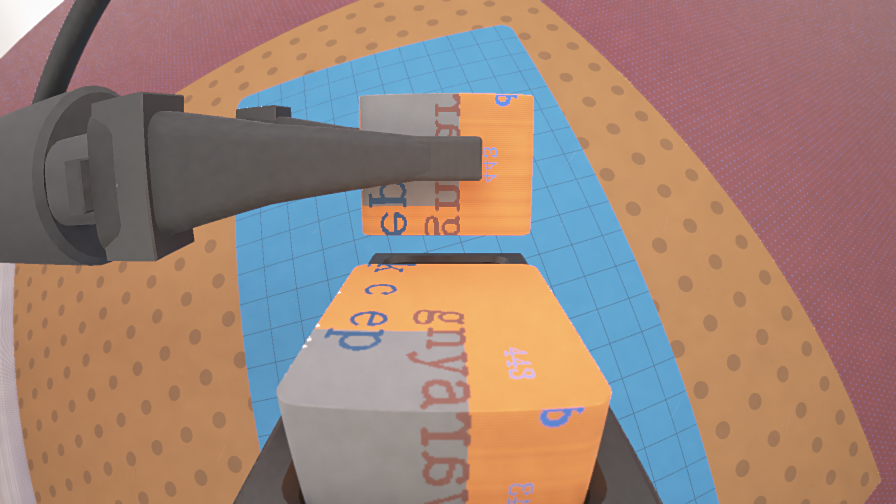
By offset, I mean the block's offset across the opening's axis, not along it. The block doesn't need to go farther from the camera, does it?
Yes, it does.

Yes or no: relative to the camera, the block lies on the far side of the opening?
No

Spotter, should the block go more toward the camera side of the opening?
No
